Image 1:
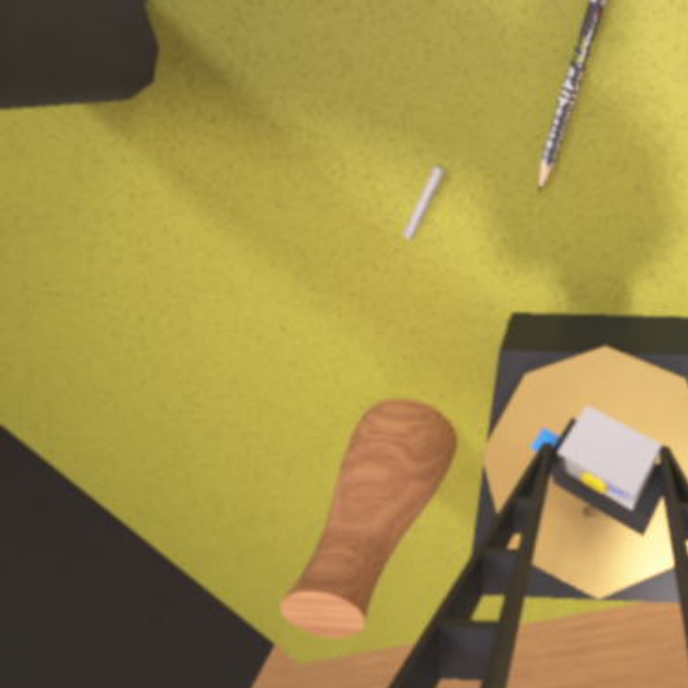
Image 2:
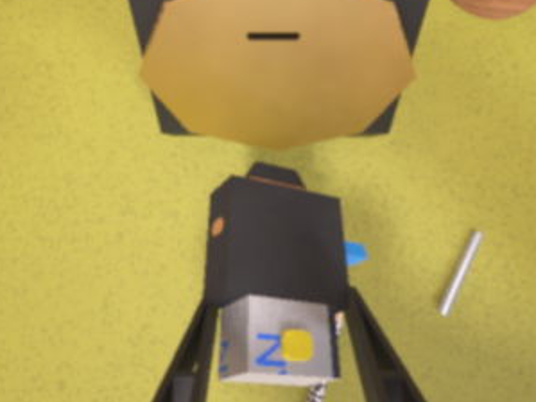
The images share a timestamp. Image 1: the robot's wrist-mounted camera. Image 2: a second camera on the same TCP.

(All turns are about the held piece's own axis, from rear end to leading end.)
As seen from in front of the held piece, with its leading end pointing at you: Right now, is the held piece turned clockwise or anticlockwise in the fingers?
anticlockwise
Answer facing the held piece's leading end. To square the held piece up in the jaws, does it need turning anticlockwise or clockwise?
clockwise
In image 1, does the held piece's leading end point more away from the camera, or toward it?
away
